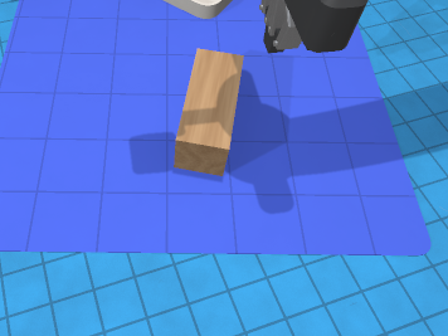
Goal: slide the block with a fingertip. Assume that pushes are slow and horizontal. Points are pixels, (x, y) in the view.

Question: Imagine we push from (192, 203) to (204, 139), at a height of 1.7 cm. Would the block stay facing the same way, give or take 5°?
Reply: Yes.
